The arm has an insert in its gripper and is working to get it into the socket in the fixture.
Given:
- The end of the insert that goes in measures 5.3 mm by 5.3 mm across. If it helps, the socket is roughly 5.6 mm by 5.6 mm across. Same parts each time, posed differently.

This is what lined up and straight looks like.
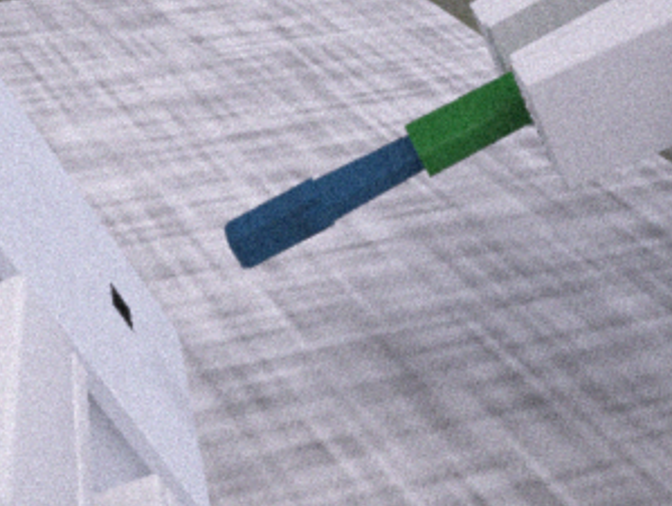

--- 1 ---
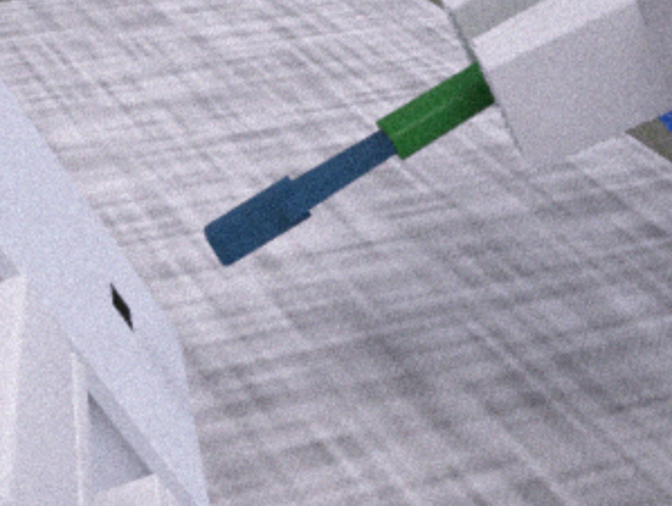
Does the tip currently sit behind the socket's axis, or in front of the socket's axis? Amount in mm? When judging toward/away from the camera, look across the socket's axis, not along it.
in front, 0.8 mm
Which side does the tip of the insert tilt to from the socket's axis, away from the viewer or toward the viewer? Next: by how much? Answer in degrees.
toward, 5°
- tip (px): (212, 248)
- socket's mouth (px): (121, 307)

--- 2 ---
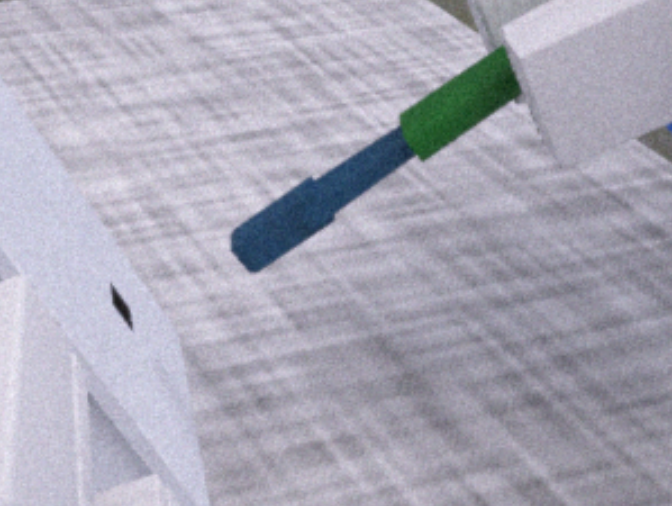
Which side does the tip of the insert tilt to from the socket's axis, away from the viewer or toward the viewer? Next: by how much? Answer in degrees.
away, 9°
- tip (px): (240, 254)
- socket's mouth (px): (121, 307)

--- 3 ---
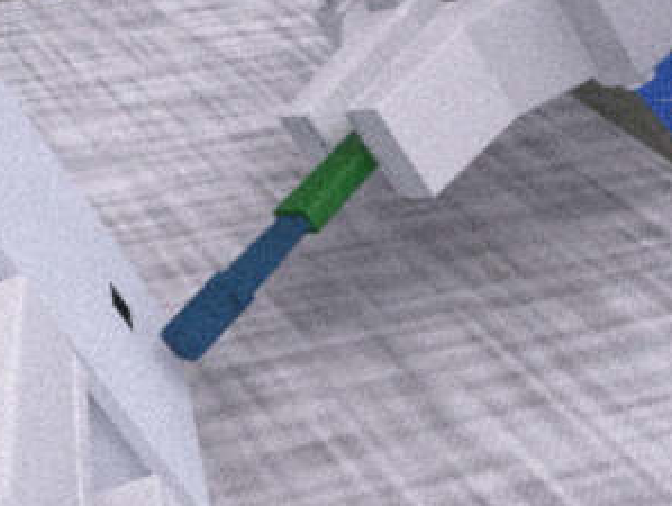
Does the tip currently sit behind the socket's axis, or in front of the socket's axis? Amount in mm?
behind, 5.6 mm
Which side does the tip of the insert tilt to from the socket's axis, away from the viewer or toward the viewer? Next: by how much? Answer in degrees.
toward, 29°
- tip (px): (175, 348)
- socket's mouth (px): (121, 307)

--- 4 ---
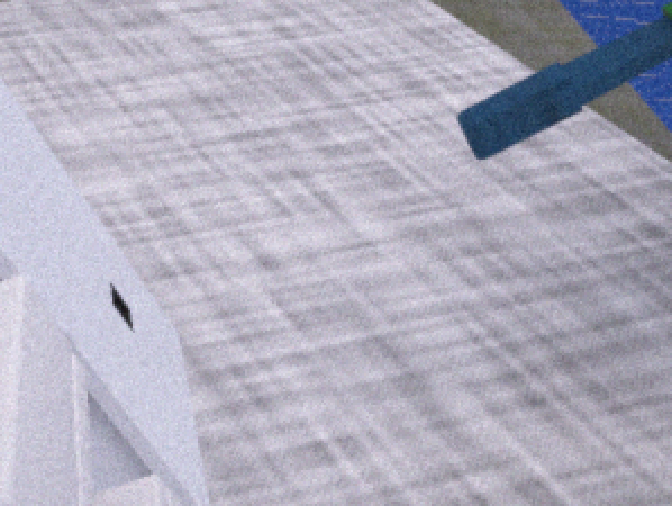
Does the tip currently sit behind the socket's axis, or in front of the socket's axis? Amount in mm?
behind, 1.3 mm
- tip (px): (466, 138)
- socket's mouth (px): (121, 307)

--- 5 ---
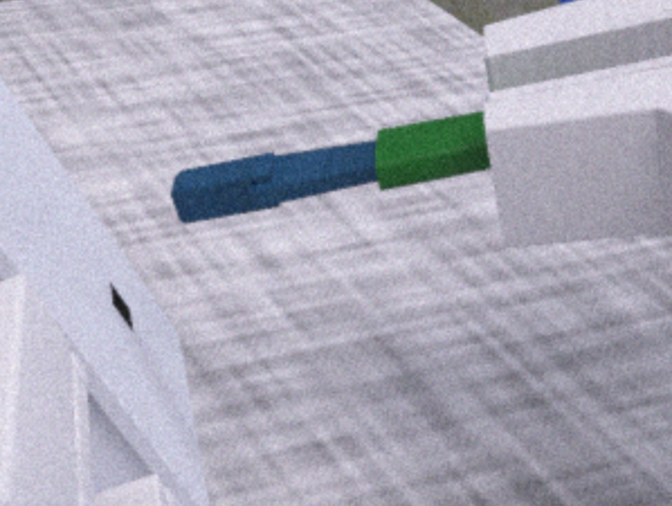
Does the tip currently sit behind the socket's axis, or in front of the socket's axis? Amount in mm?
in front, 4.7 mm
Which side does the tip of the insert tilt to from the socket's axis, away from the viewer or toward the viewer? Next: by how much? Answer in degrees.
away, 8°
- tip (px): (177, 198)
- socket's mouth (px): (121, 307)

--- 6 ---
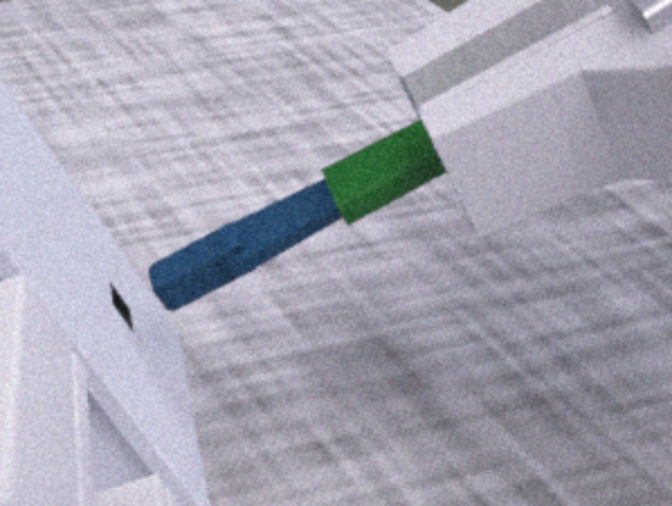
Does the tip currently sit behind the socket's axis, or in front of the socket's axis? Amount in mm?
in front, 2.2 mm
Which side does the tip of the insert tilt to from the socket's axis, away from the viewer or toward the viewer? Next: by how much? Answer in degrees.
0°
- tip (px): (157, 290)
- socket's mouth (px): (121, 307)
